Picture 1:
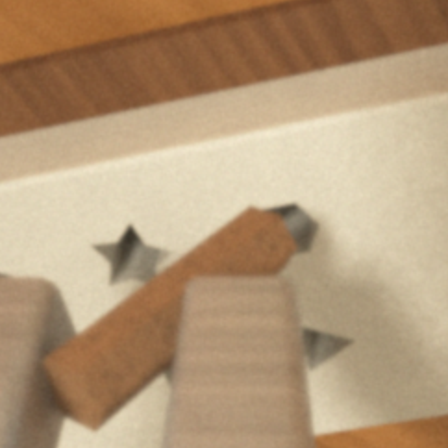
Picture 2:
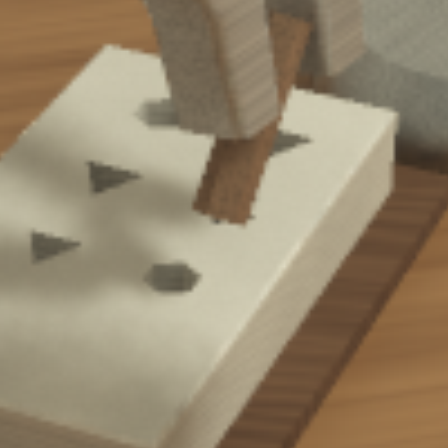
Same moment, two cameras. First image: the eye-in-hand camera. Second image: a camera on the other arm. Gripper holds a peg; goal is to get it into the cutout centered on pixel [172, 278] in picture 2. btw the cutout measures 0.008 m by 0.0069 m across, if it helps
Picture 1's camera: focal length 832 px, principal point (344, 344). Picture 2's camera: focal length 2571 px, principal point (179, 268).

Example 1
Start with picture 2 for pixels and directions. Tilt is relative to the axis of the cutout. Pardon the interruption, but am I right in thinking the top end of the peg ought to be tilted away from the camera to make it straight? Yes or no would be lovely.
No
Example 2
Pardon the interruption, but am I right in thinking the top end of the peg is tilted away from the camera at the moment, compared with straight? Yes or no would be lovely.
Yes
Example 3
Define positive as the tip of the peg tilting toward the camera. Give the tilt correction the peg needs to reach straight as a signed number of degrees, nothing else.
-27.7
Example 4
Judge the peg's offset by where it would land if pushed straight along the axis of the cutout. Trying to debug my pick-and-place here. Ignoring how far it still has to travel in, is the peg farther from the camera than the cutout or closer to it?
Closer
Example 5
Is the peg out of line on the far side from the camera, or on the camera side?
On the camera side, 3 mm.
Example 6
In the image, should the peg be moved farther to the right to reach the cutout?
No
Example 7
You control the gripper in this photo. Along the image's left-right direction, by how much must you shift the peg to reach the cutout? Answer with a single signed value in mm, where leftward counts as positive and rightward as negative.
+6 mm
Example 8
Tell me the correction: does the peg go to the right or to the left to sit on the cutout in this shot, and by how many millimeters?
To the left, 6 millimeters
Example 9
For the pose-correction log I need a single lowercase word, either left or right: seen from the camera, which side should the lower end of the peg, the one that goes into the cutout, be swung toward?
right
